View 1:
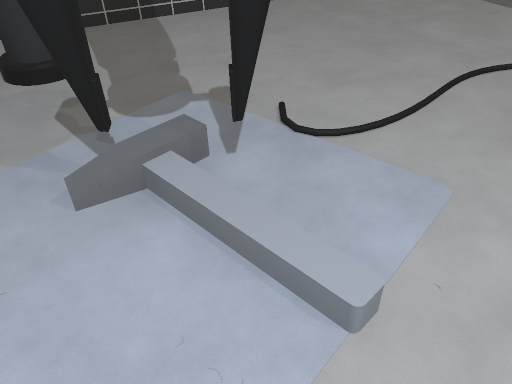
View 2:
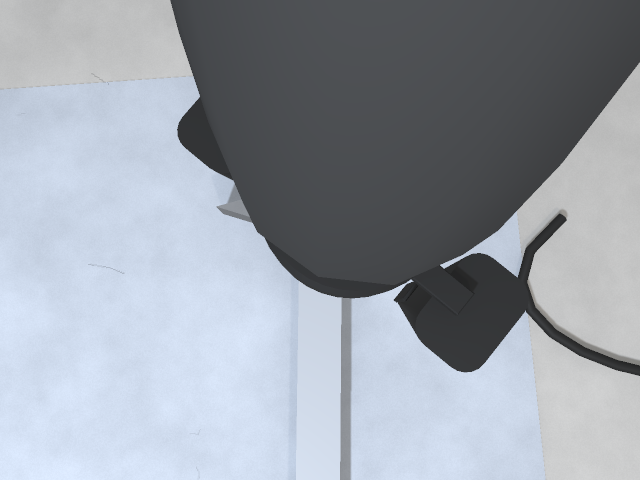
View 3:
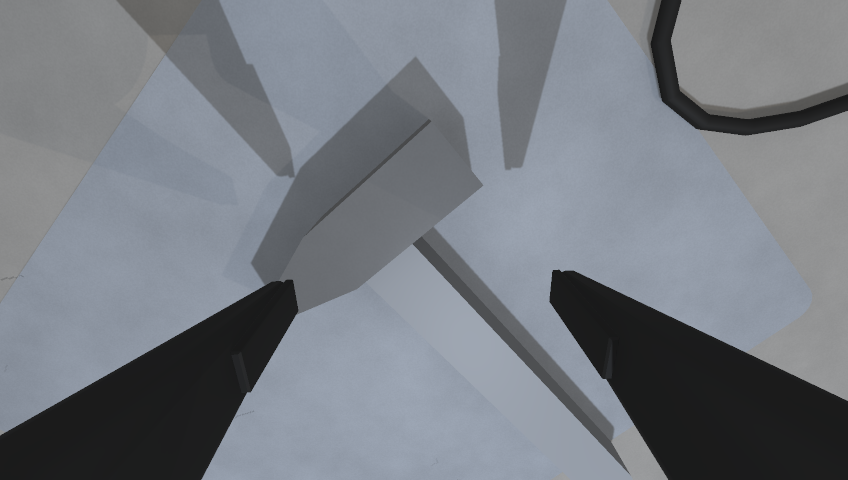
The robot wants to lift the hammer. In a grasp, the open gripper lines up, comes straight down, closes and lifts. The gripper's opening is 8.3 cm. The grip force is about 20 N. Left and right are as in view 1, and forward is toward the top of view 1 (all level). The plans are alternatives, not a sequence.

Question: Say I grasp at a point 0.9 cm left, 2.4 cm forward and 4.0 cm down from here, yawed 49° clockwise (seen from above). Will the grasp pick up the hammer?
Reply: Yes.

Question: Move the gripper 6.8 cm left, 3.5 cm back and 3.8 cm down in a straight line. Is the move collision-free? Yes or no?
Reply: No
